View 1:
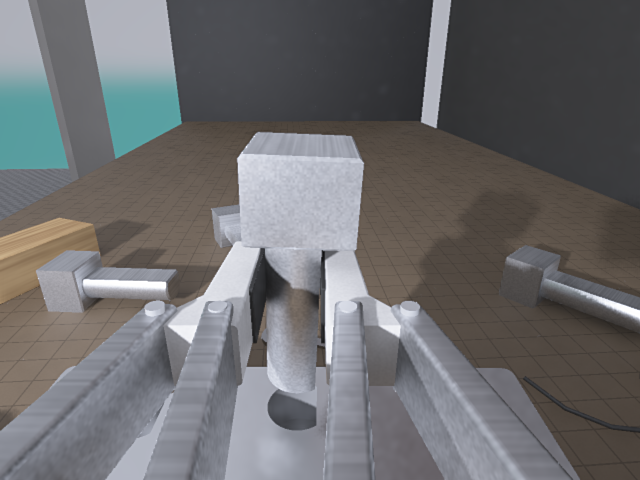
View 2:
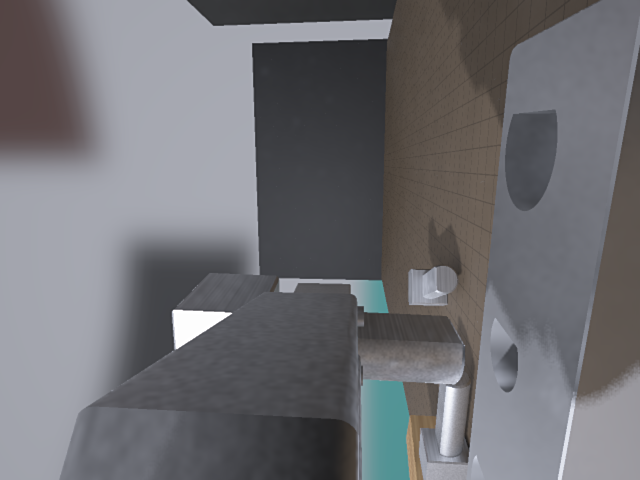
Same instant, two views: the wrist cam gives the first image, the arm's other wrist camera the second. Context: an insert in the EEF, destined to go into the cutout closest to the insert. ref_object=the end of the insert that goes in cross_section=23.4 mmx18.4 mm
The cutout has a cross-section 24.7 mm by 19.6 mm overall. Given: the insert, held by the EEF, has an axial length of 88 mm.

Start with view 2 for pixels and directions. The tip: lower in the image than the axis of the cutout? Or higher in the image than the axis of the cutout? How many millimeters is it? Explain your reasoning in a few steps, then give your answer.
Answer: Tip at [455, 347], cutout at [503, 351]
Gap along the axis ≈ 14.6 mm
Pushed straight in, it lands at [500, 348]
Its miss has a component of 3.1 px up in the image
Scale that way ≈ 3.19 px/mm
Offset = 3.1 / 3.19 = 1.0 mm
Answer: 1.0 mm higher

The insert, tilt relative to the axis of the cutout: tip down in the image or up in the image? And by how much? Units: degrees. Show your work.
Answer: Tip at [455, 347]
50 mm back along its center line: [305, 339]
If it were straight, that would be at [305, 341]
The difference has a component of 2.1 px up in the image
At about 3.02 px/mm, that's 2.1 / 3.02 = 0.7 mm
Its tail end leans asin(0.7 / 50) = 1° that way, so its tip points down in the image
Answer: 1° down

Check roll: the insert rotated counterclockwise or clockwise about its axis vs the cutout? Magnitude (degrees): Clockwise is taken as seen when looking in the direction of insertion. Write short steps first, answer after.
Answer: Across its tip, its midline runs from [452, 368] to [457, 325]
Matched to the cutout, that would run from [452, 368] to [458, 325]
So it's rolled about 0°
Answer: 0°

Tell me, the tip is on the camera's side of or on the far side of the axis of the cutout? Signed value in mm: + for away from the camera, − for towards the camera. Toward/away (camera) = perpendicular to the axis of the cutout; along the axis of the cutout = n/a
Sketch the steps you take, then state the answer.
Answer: View 2: tip at [455, 347], cutout at [503, 351]
View 1: tip at [297, 372], cutout at [298, 404]
Let g be the gap along the axis, d the offset away from view 2's camera, and s the offset downward in view 2
s ≈ -1.0 mm
In view 2 it looks 14.4 mm out along the axis: 0.95 g + 0.32 d = 14.4
In view 1 it looks 0.0 mm across the axis (right is positive): -0.44 d - 0.9 s = 0.0
Solving: g = 14.5 mm, d = 2.0 mm
Answer: 2.0

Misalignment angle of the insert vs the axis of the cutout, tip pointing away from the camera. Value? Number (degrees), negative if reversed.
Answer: 3

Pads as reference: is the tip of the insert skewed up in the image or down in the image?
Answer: down

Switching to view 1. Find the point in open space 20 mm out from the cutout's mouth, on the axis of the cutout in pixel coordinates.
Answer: [297, 364]

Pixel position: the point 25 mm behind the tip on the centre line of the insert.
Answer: [299, 319]

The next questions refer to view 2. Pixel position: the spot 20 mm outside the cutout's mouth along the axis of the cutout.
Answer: [439, 349]

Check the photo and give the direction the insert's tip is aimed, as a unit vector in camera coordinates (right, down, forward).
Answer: [1.00, 0.04, -0.05]

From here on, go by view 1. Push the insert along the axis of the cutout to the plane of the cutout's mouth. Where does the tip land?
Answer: [298, 400]
